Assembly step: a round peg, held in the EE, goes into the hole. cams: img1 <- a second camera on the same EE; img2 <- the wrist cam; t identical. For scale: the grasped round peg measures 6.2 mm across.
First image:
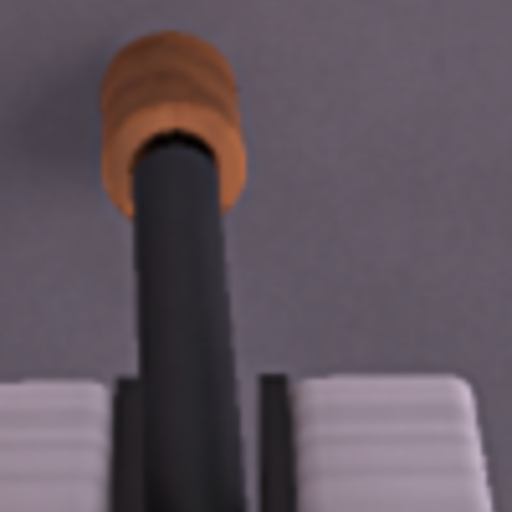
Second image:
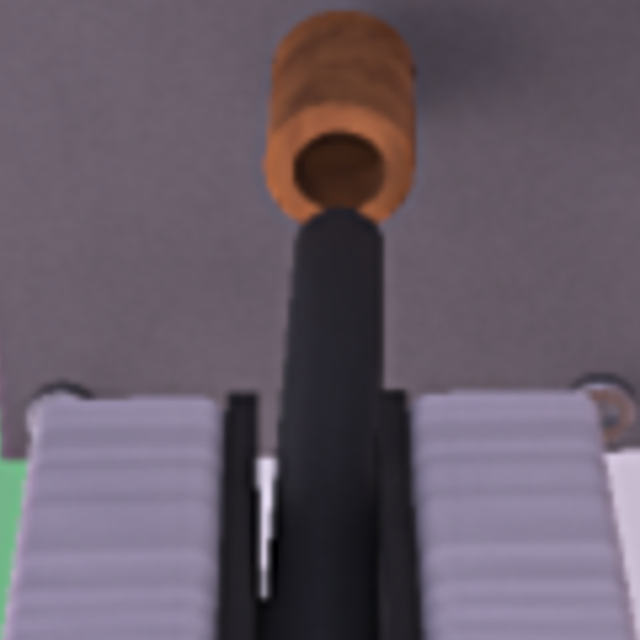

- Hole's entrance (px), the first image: (174, 170)
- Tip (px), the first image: (175, 183)
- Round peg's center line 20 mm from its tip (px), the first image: (186, 359)
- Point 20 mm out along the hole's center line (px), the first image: (184, 299)
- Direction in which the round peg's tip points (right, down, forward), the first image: [-0.06, -0.46, 0.89]
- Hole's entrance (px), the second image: (339, 171)
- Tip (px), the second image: (339, 248)
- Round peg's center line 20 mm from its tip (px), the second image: (332, 385)
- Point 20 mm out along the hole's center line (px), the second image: (332, 338)
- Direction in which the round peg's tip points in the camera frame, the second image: [0.01, -0.29, 0.96]
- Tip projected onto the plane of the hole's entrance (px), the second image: (341, 196)
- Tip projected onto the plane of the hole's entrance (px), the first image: (172, 145)
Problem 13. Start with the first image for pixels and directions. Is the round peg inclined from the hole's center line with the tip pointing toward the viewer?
Yes
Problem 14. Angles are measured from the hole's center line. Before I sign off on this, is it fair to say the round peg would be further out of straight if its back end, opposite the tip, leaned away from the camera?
Yes
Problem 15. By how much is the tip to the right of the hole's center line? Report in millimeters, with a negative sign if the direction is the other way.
0.0
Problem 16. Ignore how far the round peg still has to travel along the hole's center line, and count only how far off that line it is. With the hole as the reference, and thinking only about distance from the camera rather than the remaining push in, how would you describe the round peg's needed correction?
Further from the camera
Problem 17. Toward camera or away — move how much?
2.0 mm away from the camera.
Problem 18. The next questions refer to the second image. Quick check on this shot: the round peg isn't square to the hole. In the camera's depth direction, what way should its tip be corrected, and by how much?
Toward the camera, 9°
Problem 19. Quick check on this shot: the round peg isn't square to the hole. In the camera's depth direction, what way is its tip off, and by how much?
Away from the camera, 9°
